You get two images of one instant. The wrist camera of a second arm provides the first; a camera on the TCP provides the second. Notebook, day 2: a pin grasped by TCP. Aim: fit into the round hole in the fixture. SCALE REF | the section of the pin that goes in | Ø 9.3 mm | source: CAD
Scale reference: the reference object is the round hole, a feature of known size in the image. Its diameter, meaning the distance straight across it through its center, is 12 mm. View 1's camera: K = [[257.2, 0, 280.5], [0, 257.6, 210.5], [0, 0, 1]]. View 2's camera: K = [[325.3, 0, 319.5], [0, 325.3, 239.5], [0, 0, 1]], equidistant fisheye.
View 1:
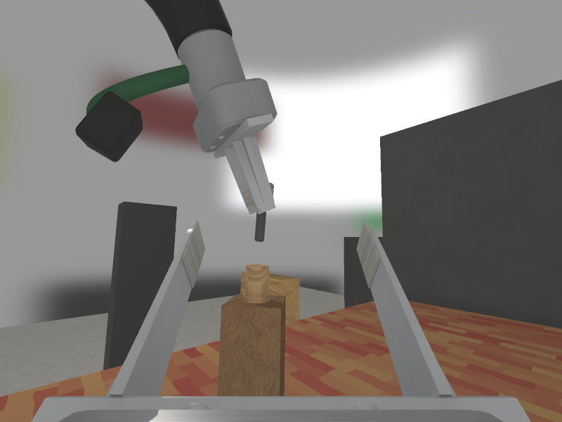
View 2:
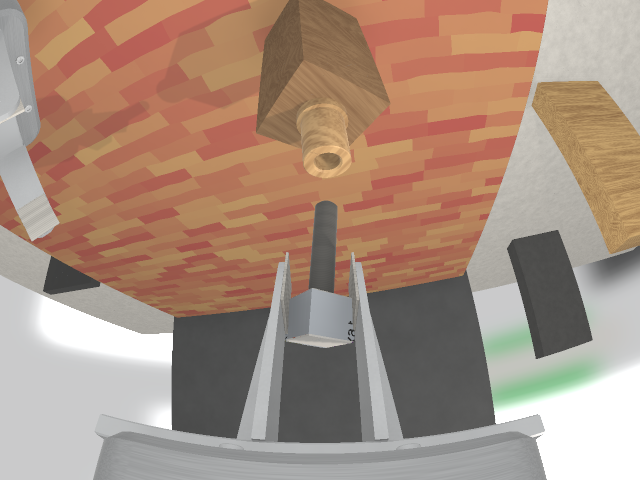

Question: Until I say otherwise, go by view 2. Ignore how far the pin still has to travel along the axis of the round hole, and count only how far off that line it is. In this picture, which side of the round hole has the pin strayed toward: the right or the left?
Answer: It has strayed toward the left.

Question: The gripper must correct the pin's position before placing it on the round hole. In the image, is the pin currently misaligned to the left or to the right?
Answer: To the left

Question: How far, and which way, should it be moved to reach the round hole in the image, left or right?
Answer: 2.4 mm right

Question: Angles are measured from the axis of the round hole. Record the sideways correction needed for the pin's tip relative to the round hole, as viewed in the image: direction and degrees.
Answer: Left, 8°

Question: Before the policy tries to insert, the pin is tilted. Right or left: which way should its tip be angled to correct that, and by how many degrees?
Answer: Left, 8 degrees
